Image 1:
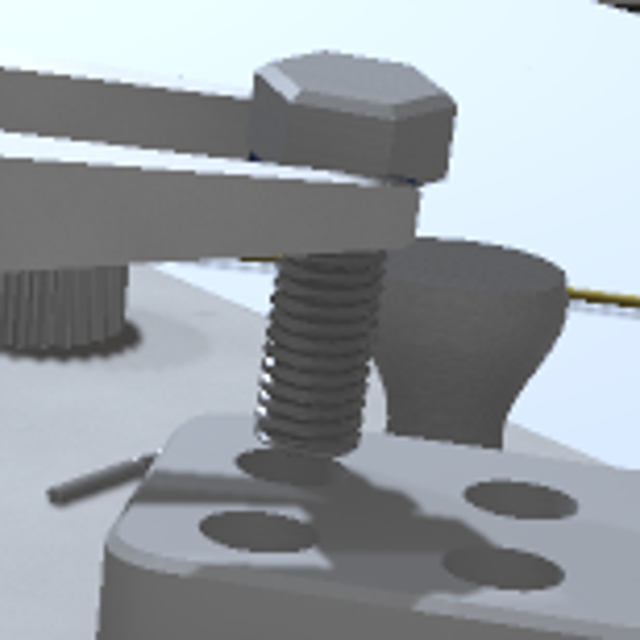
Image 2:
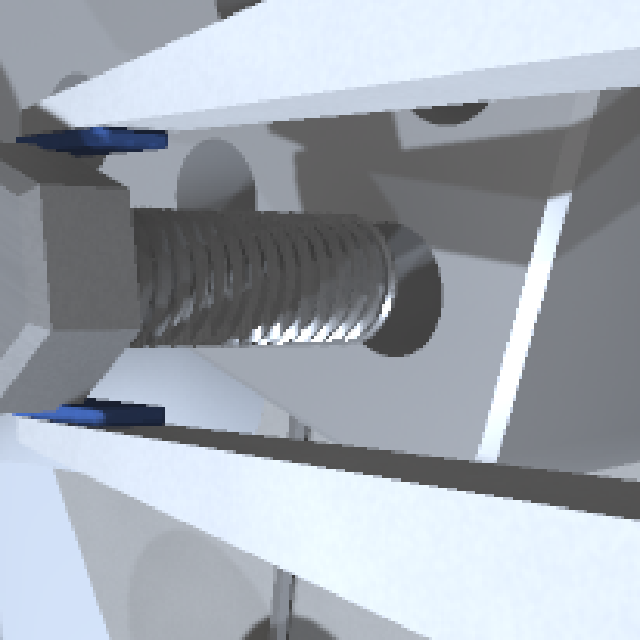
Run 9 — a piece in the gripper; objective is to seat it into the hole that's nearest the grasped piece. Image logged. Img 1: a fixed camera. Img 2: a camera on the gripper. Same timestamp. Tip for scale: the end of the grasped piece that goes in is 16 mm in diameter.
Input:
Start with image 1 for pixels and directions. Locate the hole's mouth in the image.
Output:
(291, 466)

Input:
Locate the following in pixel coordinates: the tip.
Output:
(306, 438)

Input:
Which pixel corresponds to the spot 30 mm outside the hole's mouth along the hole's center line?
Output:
(312, 267)

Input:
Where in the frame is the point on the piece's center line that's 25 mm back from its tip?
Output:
(329, 276)

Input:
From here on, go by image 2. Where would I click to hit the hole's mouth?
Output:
(389, 289)

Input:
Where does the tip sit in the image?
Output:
(352, 280)

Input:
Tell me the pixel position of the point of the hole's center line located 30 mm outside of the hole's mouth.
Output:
(200, 311)

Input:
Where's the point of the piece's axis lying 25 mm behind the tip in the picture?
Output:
(190, 278)

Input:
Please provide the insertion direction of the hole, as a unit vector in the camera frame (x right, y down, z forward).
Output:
[0.84, -0.07, 0.53]

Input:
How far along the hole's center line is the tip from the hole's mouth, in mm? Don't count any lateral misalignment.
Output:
4.9 mm

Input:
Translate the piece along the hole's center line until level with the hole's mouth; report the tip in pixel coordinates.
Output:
(380, 276)

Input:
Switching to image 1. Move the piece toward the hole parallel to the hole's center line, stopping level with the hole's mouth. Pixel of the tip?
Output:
(302, 470)

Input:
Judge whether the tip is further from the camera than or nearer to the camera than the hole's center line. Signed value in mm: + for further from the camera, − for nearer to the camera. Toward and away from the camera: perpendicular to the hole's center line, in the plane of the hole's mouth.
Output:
-1.2

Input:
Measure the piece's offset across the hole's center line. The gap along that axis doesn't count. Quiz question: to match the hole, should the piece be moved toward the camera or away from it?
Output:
Away from it

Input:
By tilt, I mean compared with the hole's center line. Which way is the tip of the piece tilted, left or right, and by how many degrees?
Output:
Left, 2 degrees

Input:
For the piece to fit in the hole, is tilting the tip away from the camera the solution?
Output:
No

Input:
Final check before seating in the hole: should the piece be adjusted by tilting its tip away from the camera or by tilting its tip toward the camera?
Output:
It should be adjusted by tilting its tip 5° toward the camera.

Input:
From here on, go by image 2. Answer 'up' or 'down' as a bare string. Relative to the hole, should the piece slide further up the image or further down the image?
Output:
down
